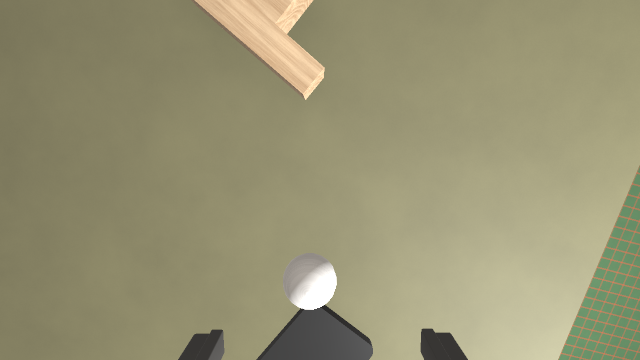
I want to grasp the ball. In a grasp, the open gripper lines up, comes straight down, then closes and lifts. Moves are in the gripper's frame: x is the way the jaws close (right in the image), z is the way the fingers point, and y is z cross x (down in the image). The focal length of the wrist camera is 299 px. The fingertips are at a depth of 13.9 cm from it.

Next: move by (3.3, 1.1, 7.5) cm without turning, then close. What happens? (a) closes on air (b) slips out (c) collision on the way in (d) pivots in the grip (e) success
c

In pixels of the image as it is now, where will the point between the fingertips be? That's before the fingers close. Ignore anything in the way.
(368, 283)
